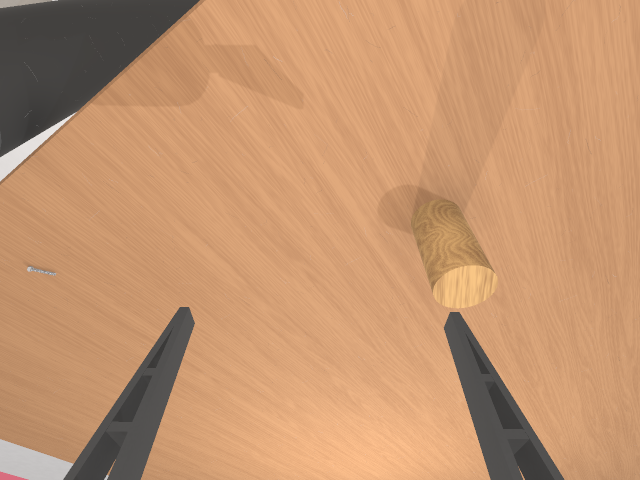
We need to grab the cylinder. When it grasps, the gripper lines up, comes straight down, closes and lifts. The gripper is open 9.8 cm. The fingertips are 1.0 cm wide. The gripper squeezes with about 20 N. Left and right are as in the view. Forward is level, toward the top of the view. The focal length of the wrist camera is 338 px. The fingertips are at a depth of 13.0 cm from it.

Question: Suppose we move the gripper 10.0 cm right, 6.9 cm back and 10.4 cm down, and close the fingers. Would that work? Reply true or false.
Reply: true
